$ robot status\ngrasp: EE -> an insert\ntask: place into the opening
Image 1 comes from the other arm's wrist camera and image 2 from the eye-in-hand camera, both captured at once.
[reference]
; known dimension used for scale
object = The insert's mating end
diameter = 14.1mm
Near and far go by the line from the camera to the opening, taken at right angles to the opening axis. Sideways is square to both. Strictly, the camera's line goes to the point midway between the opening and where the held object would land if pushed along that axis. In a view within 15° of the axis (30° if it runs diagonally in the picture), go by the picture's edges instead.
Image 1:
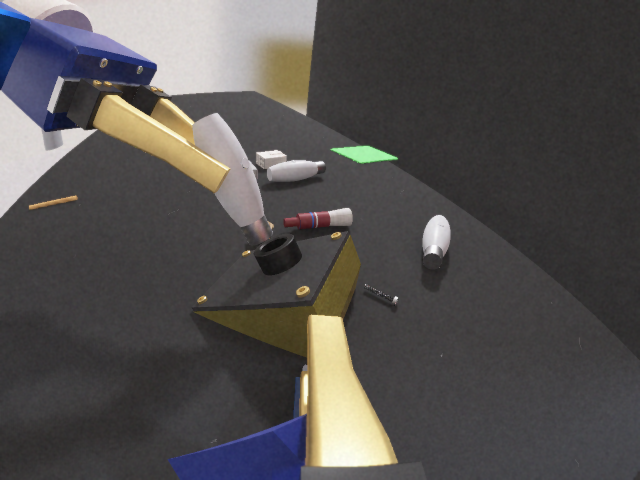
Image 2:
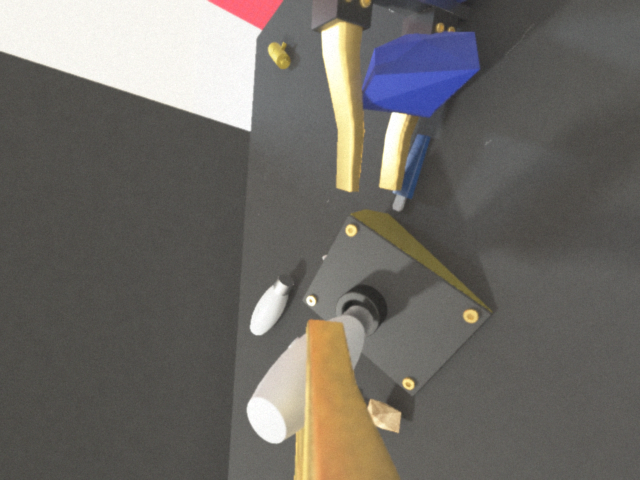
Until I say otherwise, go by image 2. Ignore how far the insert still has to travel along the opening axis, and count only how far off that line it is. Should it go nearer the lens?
No
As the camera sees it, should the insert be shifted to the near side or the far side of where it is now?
the far side
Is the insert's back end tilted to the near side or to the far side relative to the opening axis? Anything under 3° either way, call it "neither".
neither
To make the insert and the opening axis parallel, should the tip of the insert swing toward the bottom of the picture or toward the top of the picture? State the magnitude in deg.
1° down
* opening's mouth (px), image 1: (273, 244)
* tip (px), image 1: (261, 238)
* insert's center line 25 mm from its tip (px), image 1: (240, 196)
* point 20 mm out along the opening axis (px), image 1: (257, 210)
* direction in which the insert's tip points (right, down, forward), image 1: [0.37, 0.85, 0.36]
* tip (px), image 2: (359, 319)
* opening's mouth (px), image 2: (356, 315)
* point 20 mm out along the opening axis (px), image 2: (337, 333)
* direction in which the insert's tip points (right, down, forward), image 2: [0.50, -0.20, 0.84]
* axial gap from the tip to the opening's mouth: 5.6 mm
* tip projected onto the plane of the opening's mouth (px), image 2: (364, 314)
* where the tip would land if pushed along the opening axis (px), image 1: (265, 248)
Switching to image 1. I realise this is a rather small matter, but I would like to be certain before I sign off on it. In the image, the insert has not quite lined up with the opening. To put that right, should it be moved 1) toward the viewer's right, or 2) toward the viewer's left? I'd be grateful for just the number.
1
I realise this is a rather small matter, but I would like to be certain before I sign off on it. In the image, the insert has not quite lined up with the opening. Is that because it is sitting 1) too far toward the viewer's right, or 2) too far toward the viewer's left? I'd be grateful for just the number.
2
